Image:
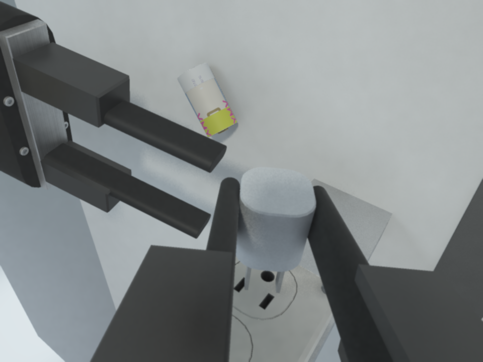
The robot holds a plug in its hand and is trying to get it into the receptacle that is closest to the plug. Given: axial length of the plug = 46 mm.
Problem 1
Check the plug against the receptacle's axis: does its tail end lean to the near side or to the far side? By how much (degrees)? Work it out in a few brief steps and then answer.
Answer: Leading end at (261,275)
30 mm back along its center line: (271,222)
If it were straight, that would be at (272,223)
The difference has a component of 0.3 px to the far side
At about 1.82 px/mm, that's 0.3 / 1.82 = 0.2 mm
Its tail end leans asin(0.2 / 30) = 0° that way
Final answer: 0°

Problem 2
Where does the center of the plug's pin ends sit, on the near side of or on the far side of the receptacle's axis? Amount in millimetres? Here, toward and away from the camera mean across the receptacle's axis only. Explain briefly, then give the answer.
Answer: Leading end at (261,275), receptacle at (260,284)
Gap along the axis ≈ 4.5 mm
Pushed straight in, it lands at (260,282)
Its miss has a component of 2.5 px to the far side
Scale that way ≈ 1.91 px/mm
Offset = 2.5 / 1.91 = 1.3 mm
Final answer: Far side, 1.3 mm

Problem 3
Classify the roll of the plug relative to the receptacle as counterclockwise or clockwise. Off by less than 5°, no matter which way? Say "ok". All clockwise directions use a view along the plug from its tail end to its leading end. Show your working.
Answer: Across its leading end, its midline runs from (245,274) to (278,277)
Matched to the receptacle, that would run from (247,267) to (276,284)
So it's rolled about 32° counterclockwise
Final answer: Counterclockwise

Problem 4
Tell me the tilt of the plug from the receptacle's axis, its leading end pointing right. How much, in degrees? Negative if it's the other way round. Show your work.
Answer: Leading end at (261,275)
30 mm back along its center line: (271,222)
If it were straight, that would be at (272,223)
The difference has a component of 1.4 px left
At about 2.72 px/mm, that's 1.4 / 2.72 = 0.5 mm
Its tail end leans asin(0.5 / 30) = 1° that way, so its leading end points right
Final answer: +1
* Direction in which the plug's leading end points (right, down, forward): [-0.09, 0.81, 0.58]
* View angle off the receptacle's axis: 38°
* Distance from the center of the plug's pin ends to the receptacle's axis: 1.3 mm
